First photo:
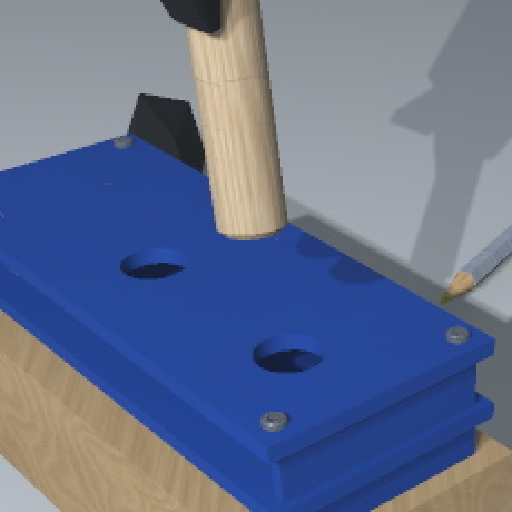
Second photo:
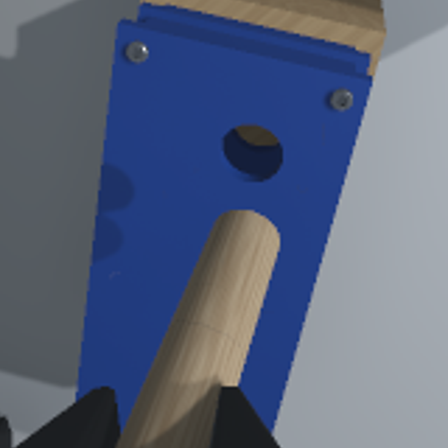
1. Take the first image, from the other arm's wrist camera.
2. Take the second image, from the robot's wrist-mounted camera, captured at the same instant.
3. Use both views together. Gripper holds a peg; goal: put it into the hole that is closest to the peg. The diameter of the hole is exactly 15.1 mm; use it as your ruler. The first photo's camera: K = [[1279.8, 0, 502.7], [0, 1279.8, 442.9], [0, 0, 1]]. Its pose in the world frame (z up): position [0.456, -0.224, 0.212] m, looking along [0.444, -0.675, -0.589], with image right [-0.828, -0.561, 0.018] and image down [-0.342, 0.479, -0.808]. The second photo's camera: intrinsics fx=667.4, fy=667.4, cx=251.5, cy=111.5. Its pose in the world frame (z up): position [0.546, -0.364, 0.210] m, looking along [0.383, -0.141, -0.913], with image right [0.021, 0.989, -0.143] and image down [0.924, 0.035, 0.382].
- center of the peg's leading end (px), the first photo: [253, 231]
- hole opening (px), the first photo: [289, 353]
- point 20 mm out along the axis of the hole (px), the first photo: [281, 266]
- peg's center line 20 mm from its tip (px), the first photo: [238, 126]
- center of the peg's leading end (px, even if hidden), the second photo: [247, 232]
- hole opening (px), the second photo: [251, 153]
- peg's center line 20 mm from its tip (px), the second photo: [219, 309]
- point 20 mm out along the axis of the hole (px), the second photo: [237, 196]
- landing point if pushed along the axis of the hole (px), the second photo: [265, 167]
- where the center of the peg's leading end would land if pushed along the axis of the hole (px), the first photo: [266, 355]
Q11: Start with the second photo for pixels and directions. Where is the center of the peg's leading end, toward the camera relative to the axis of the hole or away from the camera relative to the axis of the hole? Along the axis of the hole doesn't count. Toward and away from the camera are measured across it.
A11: away
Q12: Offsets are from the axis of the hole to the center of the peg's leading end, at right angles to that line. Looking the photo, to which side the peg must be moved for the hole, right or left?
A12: Left
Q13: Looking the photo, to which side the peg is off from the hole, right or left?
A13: Right
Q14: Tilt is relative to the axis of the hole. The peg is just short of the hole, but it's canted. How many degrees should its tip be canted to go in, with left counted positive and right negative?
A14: +3.3°
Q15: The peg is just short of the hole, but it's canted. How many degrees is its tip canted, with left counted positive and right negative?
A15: -3.3°
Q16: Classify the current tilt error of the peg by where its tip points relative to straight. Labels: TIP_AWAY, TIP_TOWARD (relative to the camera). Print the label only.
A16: TIP_TOWARD
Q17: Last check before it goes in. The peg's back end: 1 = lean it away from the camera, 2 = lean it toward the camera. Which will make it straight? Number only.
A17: 2
